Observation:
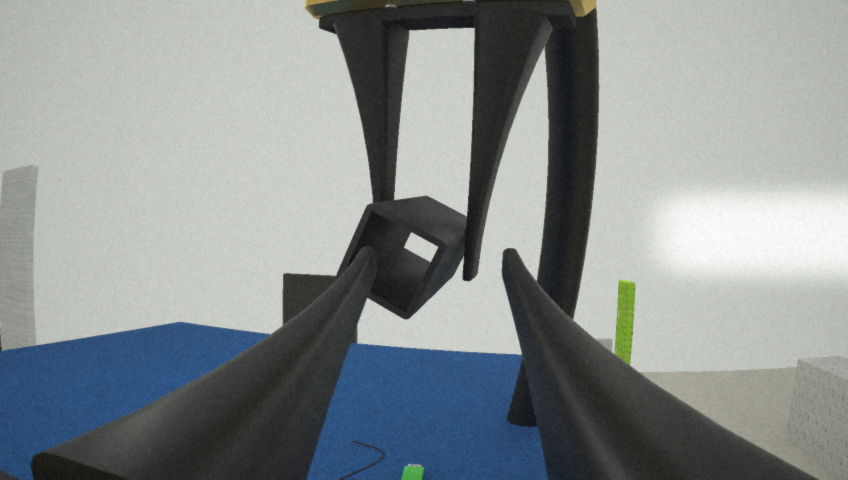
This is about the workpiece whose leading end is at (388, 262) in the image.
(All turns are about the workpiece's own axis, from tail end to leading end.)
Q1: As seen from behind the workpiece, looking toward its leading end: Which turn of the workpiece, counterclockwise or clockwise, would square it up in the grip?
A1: clockwise
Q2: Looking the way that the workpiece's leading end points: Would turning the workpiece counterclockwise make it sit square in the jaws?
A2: no
